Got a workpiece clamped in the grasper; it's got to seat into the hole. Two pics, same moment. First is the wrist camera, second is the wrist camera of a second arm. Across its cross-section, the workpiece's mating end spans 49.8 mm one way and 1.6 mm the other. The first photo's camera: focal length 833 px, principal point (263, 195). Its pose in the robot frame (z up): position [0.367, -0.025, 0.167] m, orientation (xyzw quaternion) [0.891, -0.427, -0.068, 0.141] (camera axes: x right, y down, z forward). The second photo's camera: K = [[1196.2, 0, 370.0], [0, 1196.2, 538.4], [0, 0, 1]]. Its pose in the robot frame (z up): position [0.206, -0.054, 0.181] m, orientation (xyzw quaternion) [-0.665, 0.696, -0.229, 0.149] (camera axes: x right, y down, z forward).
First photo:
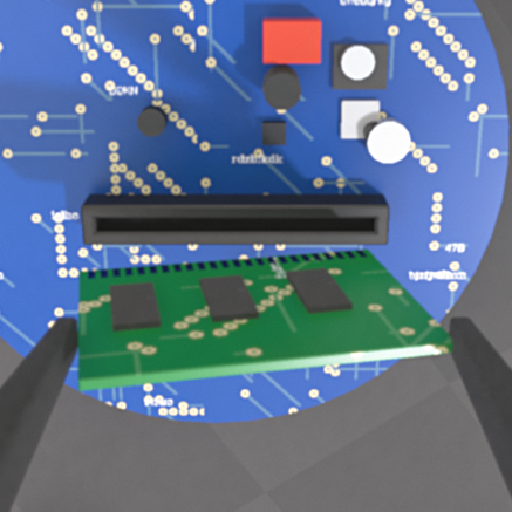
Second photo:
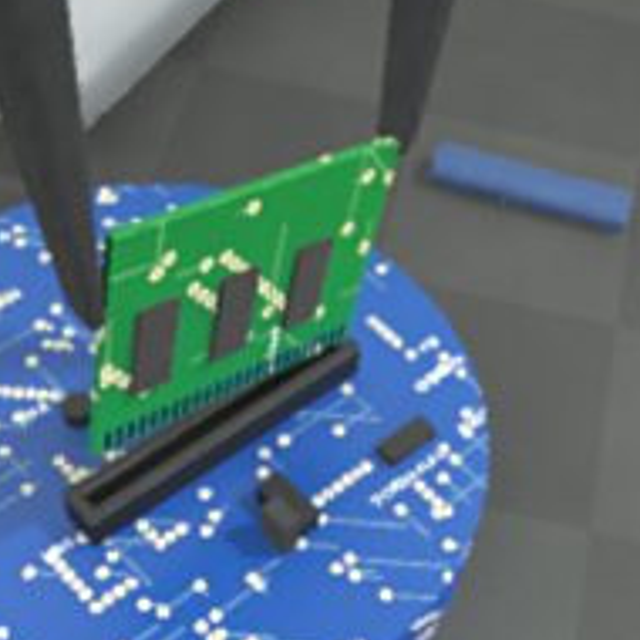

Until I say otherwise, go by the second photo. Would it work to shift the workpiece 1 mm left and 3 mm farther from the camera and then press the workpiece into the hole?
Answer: Not yet. Tilt the workpiece's tail end 8 degrees left and 9 degrees closer to the camera, pivoting on its leading end. Then make that move, and slide it straight in.
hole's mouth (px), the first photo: (235, 225)
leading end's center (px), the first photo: (228, 263)
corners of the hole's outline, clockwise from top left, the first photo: (94, 218), (375, 218), (375, 232), (95, 232)
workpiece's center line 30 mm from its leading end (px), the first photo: (264, 340)
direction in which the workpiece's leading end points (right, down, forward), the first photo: [-0.20, -0.28, 0.94]
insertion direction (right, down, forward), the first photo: [0.00, -0.31, 0.95]
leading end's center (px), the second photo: (227, 390)
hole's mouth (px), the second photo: (219, 415)
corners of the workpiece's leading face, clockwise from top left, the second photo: (91, 448), (337, 335), (343, 340), (98, 455)
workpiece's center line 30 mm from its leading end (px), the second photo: (257, 228)
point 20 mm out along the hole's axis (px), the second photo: (218, 332)
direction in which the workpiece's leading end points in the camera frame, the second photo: [-0.23, 0.63, 0.74]
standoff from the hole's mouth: 10 mm
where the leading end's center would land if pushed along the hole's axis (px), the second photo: (227, 430)
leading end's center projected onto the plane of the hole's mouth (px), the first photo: (230, 242)
